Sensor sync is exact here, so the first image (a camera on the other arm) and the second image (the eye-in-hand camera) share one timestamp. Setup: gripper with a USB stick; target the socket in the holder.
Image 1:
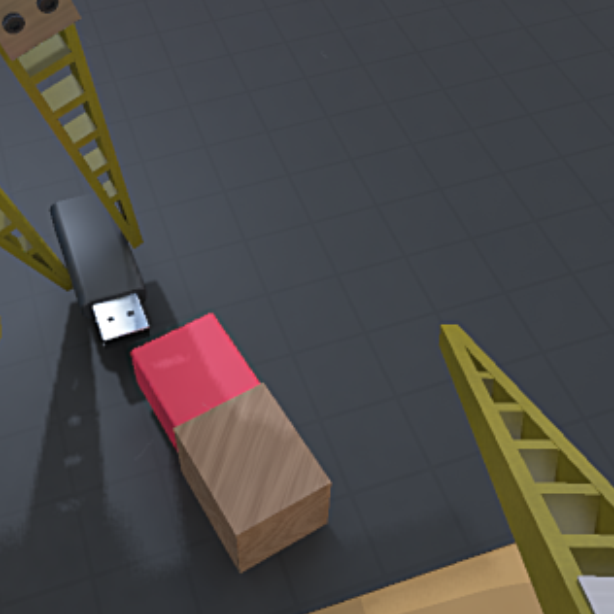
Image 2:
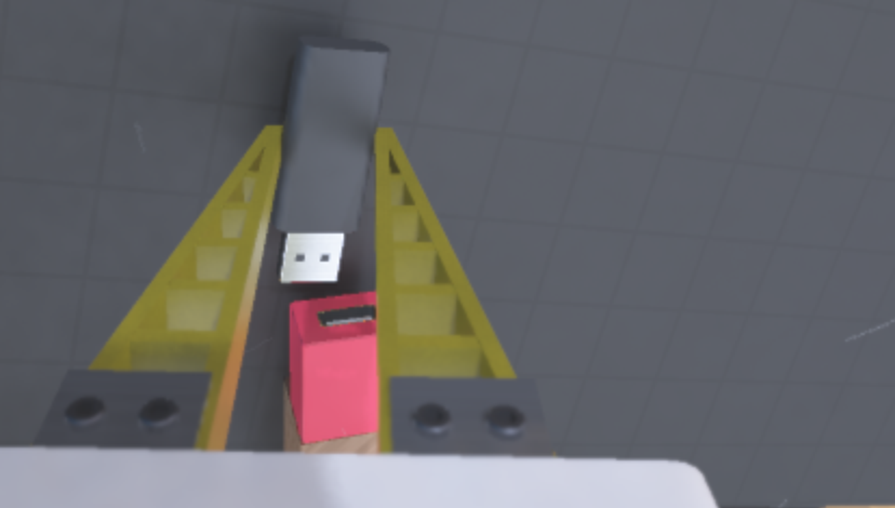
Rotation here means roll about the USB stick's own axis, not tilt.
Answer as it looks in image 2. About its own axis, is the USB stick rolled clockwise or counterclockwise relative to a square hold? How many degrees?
counterclockwise, 17 degrees

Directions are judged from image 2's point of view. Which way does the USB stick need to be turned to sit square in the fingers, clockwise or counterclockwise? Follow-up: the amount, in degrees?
clockwise, 17 degrees

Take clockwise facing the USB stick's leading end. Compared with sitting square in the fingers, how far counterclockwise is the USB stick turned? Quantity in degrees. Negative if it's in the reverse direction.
-17

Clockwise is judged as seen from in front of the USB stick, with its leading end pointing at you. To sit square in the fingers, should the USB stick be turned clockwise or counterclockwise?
counterclockwise
